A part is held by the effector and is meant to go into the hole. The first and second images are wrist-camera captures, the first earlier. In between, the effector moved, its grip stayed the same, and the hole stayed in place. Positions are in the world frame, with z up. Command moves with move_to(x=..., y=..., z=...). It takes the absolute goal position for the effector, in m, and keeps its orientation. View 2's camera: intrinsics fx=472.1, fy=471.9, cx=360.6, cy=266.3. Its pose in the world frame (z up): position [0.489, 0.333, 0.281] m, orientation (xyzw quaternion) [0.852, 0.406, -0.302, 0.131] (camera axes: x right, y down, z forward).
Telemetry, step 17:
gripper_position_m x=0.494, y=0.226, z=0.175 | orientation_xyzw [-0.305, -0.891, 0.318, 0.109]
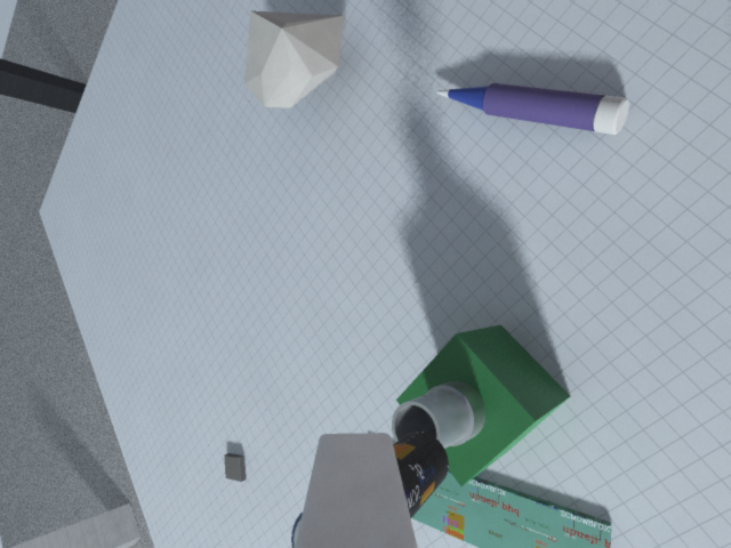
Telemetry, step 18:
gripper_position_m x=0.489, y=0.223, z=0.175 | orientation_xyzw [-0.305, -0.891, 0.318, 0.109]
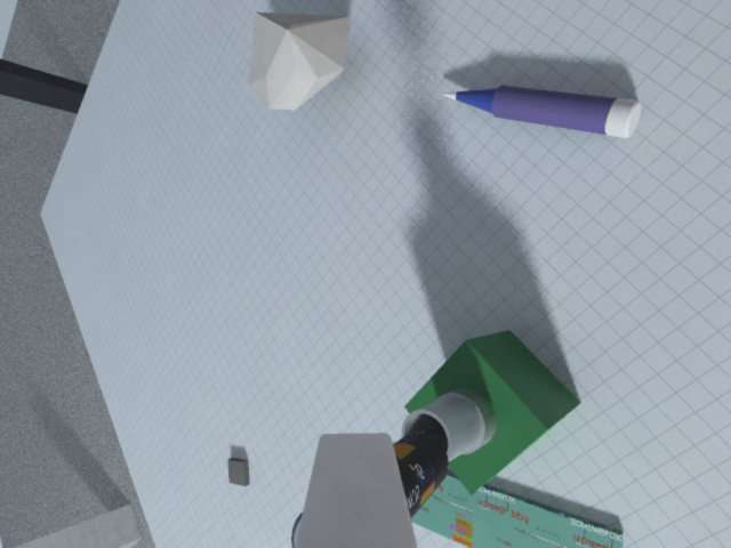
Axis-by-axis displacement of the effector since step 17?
x=-0.005, y=-0.003, z=0.000
